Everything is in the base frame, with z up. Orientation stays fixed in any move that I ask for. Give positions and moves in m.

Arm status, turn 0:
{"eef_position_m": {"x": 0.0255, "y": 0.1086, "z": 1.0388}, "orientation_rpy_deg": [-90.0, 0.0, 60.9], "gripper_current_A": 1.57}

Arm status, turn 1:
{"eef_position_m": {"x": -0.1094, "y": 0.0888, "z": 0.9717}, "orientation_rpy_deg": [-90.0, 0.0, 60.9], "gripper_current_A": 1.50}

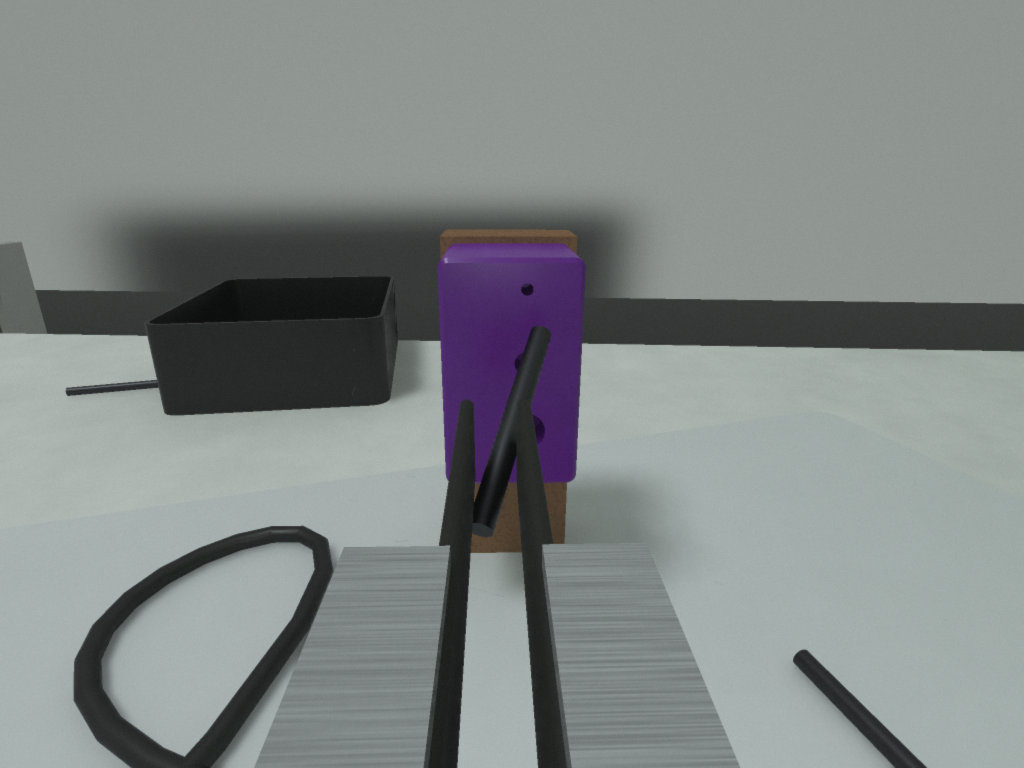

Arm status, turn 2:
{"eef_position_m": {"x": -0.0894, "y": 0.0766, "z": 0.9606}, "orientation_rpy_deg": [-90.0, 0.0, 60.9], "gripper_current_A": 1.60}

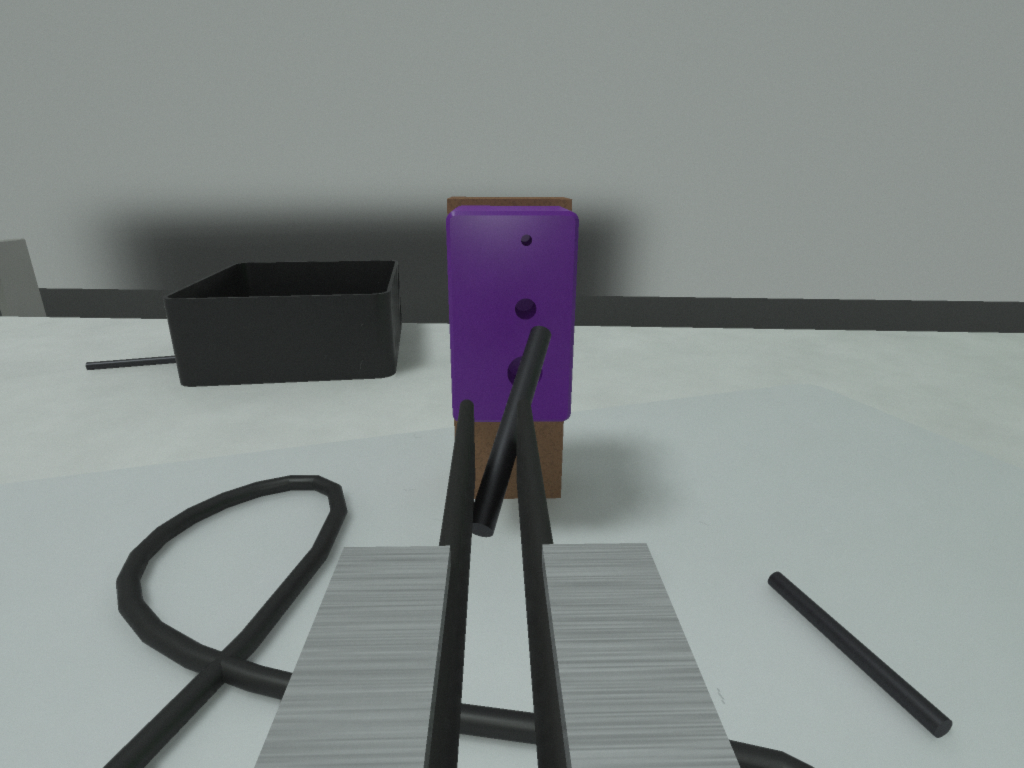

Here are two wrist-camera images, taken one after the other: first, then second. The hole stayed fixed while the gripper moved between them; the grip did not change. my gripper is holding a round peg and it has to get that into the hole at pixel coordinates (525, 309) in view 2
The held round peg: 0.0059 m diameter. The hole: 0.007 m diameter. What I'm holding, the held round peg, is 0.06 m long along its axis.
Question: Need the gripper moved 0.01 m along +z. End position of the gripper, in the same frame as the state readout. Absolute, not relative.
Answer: {"x": -0.0894, "y": 0.0766, "z": 0.9706}
